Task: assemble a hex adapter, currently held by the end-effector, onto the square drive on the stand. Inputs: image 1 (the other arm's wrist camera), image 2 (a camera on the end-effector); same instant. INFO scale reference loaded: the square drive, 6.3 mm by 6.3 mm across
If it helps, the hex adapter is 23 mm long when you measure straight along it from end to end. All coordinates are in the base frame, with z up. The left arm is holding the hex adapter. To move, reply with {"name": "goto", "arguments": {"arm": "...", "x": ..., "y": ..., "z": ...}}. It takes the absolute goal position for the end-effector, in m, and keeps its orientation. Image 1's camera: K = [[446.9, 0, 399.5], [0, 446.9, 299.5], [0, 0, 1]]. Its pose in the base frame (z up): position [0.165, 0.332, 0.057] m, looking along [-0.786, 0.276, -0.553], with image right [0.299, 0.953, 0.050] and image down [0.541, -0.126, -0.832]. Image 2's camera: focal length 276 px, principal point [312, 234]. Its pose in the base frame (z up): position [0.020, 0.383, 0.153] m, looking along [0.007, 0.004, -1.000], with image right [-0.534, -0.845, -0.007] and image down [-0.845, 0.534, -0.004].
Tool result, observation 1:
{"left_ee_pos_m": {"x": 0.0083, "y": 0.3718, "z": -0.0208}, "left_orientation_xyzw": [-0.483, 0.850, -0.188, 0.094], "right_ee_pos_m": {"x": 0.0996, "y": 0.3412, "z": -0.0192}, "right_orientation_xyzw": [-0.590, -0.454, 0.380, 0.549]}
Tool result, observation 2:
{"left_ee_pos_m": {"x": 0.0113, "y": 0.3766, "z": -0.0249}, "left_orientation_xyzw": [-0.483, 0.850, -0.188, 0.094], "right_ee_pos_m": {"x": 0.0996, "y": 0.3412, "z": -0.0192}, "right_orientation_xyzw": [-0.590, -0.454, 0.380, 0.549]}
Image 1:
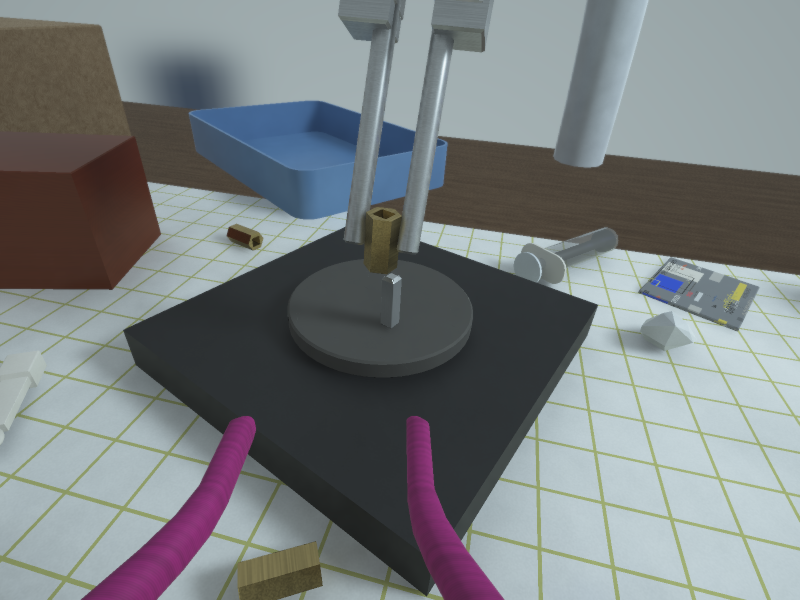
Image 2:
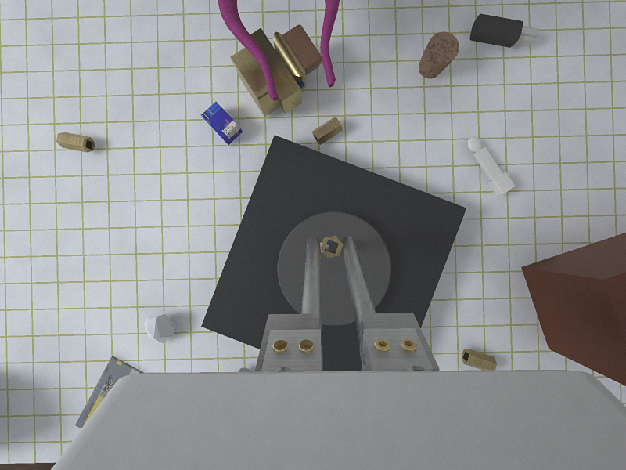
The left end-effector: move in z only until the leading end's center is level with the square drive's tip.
{"name": "goto", "arguments": {"arm": "left", "x": 0.0113, "y": 0.3766, "z": -0.0299}}
